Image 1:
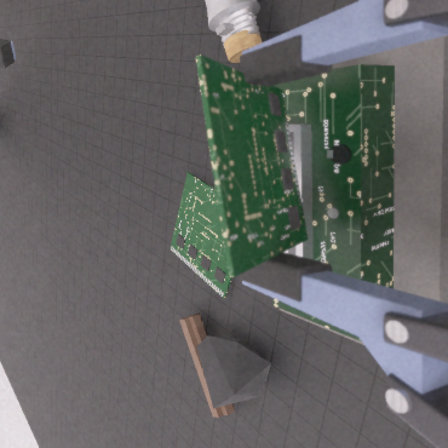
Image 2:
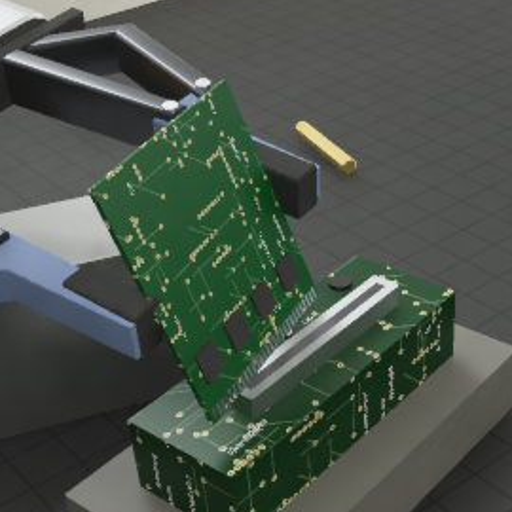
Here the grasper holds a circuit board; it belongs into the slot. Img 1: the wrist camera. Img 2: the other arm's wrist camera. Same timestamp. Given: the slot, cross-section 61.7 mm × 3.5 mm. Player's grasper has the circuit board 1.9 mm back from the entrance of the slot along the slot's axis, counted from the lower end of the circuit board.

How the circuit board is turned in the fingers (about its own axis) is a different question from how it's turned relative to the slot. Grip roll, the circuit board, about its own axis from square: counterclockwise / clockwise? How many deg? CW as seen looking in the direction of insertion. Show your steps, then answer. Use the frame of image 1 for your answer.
Across its leading end, its midline runs from [280, 92] to [305, 237]
Square in the fingers, that would run from [293, 90] to [293, 236]
So it's rolled about 9° counterclockwise
Answer: Counterclockwise, 9 deg

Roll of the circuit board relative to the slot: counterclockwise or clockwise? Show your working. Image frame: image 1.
Across its leading end, its midline runs from [280, 92] to [305, 237]
Matched to the slot, that would run from [295, 90] to [290, 236]
So it's rolled about 11° counterclockwise
Answer: Counterclockwise

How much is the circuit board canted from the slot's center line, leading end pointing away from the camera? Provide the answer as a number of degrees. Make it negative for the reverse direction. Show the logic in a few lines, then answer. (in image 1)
If it were straight, the circuit board would be seen about 35° from end-on
It's seen about 16° from end-on
Its rear end leans 35 - 16 = 19° toward the camera, so its leading end points away from the camera
Answer: 19

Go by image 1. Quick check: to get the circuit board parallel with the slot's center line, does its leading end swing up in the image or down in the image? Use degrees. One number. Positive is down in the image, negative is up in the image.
-1

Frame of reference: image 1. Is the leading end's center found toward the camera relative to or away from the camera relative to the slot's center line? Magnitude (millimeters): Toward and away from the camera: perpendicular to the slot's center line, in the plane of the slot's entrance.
Toward, 7.6 mm

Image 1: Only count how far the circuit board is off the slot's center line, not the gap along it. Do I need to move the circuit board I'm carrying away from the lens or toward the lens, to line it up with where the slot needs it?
I need to move it away from the lens.

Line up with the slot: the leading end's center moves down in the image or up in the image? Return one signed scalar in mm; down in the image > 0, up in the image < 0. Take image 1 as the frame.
17.1
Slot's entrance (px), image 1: [291, 207]
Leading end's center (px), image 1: [293, 163]
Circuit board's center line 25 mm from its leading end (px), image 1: [271, 163]
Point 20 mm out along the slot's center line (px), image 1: [258, 216]
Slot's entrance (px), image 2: [317, 332]
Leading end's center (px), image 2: [268, 356]
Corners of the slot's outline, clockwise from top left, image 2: [241, 385], [376, 282], [385, 286], [251, 390]
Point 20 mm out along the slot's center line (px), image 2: [314, 273]
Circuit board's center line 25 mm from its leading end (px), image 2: [232, 280]
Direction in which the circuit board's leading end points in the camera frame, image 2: [0.36, 0.81, 0.46]
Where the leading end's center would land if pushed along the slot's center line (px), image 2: [269, 361]
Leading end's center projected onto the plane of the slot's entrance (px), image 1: [296, 162]

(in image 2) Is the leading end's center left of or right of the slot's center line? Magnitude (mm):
Left, 14.3 mm

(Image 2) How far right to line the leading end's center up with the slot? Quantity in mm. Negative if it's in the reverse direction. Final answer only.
14.3
